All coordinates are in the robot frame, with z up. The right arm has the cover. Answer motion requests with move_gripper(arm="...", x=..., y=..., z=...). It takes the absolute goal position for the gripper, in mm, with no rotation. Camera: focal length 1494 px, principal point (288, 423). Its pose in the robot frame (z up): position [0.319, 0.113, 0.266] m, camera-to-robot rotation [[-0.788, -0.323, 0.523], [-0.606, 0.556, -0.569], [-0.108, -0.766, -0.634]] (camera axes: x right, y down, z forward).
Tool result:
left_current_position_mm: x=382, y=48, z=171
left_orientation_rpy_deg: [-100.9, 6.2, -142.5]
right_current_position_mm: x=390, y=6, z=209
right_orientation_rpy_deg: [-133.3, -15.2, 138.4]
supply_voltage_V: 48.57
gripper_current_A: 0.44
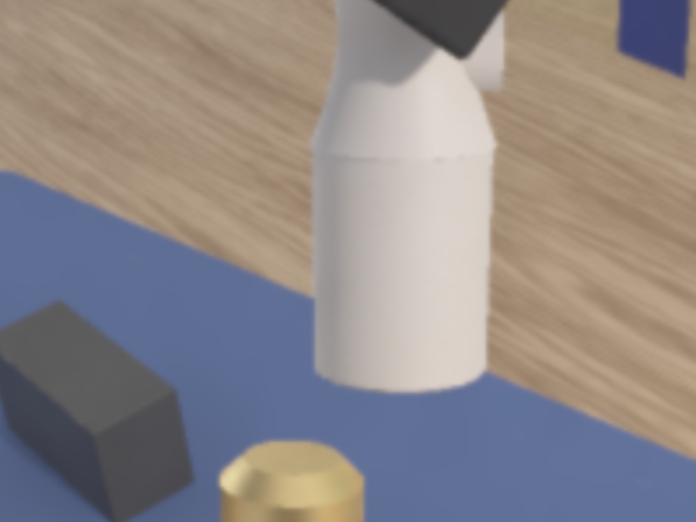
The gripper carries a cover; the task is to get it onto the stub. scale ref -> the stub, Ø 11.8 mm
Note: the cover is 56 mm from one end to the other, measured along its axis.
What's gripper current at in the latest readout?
0.44 A
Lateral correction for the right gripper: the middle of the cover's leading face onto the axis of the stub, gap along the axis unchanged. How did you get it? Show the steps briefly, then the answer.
Now at x=390, y=6, z=209
Move by x=-6, y=23, z=9
x: 390 - 6 = 384
y: 6 + 23 = 29
z: 209 + 9 = 218
Answer: move_gripper(arm="right", x=384, y=29, z=218)
